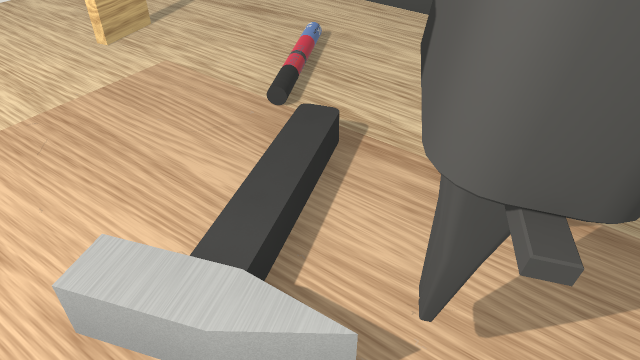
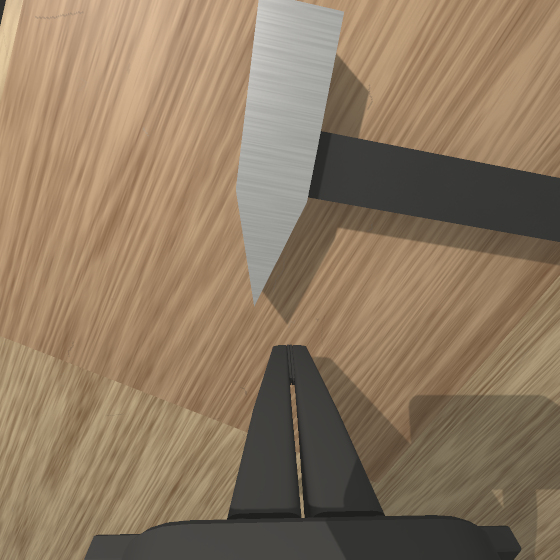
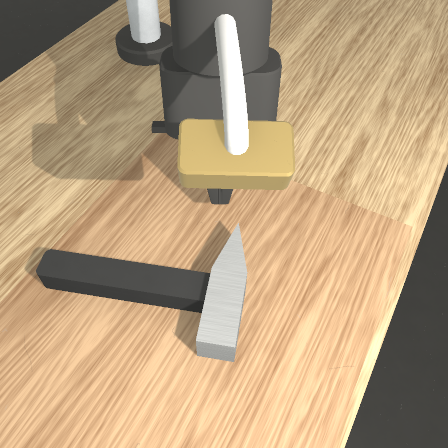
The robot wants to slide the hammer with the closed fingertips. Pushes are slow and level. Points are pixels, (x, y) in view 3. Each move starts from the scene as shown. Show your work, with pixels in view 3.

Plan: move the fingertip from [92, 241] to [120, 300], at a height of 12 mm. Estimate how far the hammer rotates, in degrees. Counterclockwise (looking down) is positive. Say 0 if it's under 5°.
Center of mass: [217, 297]
Looking along the push, its line passes 77 mm right of the center of mass.
Pushing on the right turns it counterclockwise.
Answer: 22

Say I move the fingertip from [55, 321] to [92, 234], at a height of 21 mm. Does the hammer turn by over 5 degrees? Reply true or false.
Center of mass: [217, 297]
Looking along the push, its line passes 130 mm left of the center of mass.
Pushing on the left turns it clockwise.
Answer: true

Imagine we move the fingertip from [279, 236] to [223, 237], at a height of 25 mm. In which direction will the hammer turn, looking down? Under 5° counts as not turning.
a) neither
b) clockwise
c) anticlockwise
Center of mass: [217, 297]
Looking along the push, its line passes 58 mm right of the center of mass.
Pushing on the right turns it counterclockwise.
Answer: c

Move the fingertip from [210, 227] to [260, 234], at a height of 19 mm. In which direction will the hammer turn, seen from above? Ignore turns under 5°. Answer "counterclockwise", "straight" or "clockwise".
Center of mass: [217, 297]
Looking along the push, its line passes 73 mm left of the center of mass.
Pushing on the left turns it clockwise.
Answer: clockwise

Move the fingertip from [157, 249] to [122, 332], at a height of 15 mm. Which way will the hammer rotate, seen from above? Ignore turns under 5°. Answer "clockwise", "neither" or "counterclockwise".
Center of mass: [217, 297]
Looking along the push, its line passes 69 mm right of the center of mass.
Pushing on the right turns it counterclockwise.
Answer: counterclockwise
